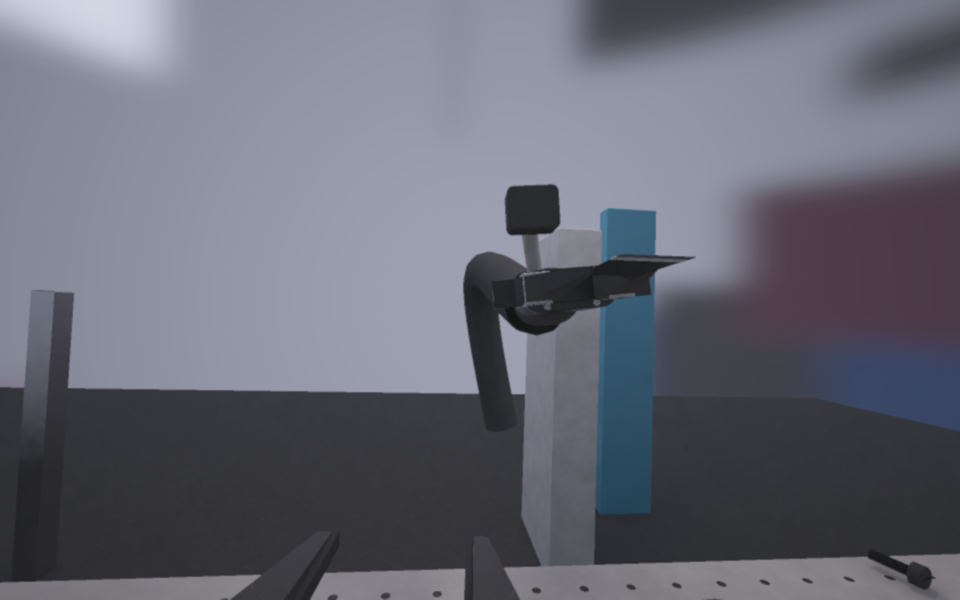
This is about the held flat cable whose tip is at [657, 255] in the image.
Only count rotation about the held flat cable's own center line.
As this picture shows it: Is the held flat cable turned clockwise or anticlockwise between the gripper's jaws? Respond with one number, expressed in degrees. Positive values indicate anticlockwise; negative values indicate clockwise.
-7
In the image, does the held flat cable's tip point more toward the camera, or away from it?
Toward
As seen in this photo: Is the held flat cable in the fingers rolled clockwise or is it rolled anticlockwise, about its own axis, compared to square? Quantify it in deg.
Clockwise, 7°
